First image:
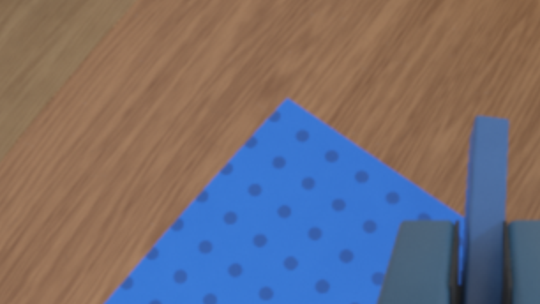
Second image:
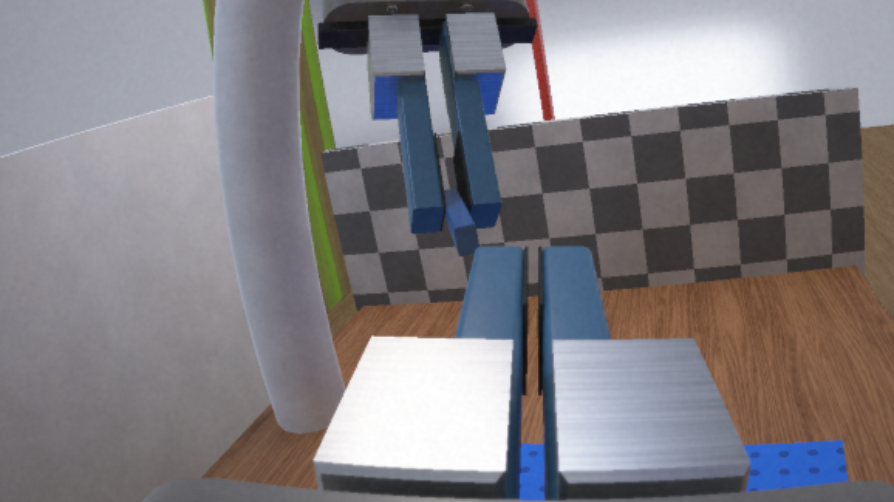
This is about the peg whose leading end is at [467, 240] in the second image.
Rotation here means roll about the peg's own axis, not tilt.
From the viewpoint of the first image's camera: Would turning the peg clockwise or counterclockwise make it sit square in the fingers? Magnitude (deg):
counterclockwise, 9°
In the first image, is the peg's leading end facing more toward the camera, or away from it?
away
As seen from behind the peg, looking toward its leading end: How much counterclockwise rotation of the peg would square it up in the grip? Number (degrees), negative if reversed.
9
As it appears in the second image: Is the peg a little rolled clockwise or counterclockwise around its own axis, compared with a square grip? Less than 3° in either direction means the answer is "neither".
counterclockwise
